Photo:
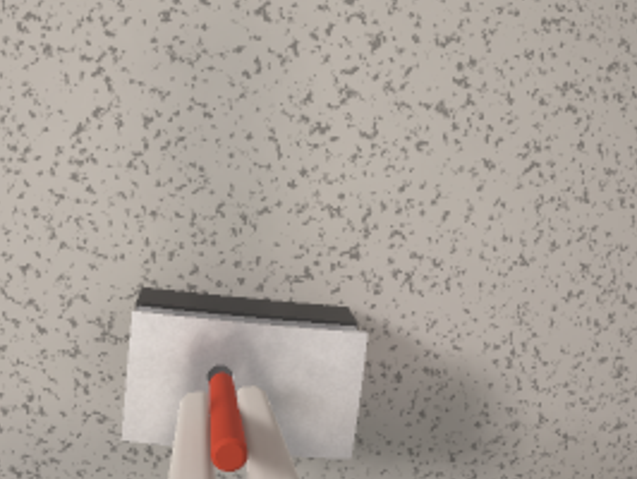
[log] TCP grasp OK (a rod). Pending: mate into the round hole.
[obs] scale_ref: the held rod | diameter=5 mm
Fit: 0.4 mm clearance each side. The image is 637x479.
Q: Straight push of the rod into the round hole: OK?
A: Yes. It's lined up and straight, so push it straight in.
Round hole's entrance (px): (220, 377)
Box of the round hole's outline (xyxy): [207, 364, 233, 390]
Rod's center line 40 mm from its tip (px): (227, 441)
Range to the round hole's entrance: 13.8 cm
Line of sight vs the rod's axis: 12.4°
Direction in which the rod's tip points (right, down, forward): [-0.02, 0.05, 1.00]

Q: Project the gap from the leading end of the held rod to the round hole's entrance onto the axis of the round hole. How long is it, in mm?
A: Hard to tell from nearly end-on: about 0 to 11 mm. A look from the side would settle it.
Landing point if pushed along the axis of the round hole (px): (220, 376)
